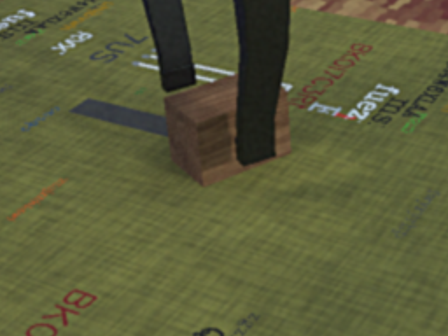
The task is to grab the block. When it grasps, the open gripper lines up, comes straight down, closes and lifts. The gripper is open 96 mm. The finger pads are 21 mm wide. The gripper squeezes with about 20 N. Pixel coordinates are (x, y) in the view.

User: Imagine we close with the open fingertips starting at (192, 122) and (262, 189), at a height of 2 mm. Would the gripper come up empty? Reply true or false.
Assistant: false
